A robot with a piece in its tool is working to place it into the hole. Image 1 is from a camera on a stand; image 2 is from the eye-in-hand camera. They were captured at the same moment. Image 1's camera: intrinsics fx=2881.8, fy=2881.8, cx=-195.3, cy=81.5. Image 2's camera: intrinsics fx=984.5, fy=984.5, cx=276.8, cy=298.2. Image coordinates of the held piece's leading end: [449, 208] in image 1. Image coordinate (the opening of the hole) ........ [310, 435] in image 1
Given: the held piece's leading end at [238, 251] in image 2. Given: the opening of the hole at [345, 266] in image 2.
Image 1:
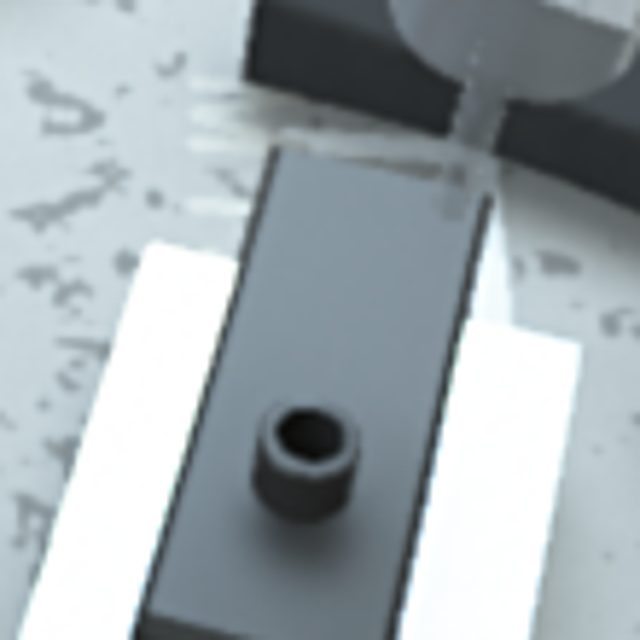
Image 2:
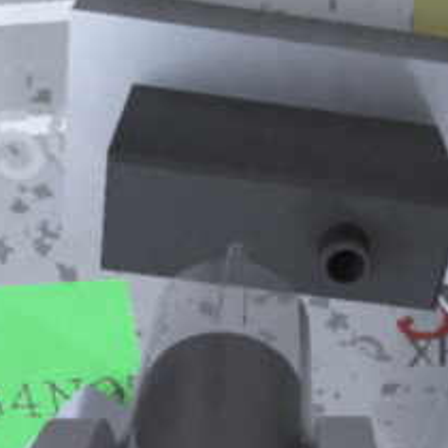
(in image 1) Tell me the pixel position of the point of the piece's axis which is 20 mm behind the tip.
[502, 43]

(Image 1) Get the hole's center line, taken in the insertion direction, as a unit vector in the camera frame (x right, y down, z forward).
[0.01, 0.70, 0.72]

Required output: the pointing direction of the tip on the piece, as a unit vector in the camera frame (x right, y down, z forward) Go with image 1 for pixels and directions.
[-0.06, 0.70, 0.71]

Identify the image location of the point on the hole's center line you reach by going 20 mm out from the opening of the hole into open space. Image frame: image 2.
[354, 334]

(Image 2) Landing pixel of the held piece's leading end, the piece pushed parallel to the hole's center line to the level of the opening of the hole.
[241, 213]

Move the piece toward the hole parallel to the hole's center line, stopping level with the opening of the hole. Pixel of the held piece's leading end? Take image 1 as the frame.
[427, 302]

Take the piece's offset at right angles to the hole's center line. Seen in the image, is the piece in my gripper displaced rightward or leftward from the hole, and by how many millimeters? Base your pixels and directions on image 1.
Rightward, 7 mm

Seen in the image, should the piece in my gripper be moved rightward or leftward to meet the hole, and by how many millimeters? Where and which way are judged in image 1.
Leftward, 7 mm

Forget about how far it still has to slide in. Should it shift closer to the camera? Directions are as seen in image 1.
Yes

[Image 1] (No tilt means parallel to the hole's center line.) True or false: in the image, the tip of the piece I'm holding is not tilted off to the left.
False

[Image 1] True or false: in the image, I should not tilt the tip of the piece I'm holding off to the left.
True
